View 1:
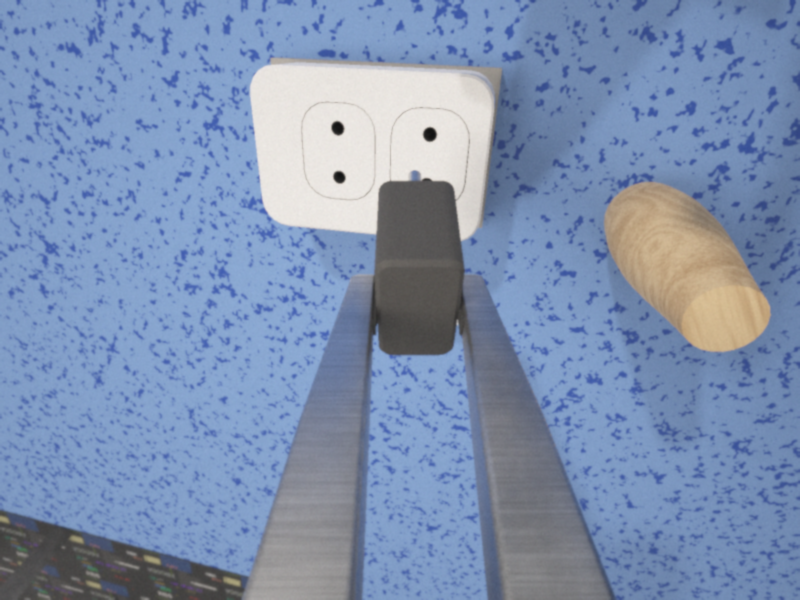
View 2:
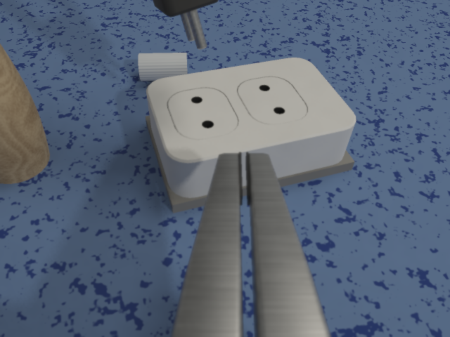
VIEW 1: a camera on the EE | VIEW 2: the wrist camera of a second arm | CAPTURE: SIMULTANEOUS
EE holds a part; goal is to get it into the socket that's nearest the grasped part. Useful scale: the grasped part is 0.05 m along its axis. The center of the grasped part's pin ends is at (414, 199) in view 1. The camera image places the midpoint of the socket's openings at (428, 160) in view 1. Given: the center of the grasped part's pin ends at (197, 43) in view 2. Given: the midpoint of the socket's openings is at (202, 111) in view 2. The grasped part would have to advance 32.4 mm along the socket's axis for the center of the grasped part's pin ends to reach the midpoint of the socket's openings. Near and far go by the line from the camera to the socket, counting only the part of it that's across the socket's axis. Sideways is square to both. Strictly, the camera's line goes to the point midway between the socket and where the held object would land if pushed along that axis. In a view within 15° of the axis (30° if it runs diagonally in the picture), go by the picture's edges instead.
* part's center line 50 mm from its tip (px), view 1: (417, 315)
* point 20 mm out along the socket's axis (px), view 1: (420, 172)
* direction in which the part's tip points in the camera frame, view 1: [0.00, -0.75, 0.66]
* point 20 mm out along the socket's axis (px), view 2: (201, 76)
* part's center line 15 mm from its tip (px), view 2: (186, 7)
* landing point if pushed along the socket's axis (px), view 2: (198, 104)
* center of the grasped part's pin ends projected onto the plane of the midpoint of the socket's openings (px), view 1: (427, 175)

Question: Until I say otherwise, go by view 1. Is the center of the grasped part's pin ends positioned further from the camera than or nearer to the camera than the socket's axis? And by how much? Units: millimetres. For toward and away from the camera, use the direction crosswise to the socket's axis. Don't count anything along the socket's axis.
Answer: further, 5.3 mm

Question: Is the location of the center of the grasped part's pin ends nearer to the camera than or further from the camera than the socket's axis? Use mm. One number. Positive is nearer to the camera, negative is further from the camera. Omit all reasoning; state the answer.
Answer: -5.3

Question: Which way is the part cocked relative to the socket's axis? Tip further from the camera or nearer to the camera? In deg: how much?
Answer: nearer, 13 degrees

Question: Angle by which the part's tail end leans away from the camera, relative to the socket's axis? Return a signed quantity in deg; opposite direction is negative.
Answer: 13

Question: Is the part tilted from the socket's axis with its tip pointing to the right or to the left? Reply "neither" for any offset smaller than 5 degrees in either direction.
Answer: left

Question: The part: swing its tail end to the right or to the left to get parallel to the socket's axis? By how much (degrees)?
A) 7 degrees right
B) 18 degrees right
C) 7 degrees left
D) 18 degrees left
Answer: D
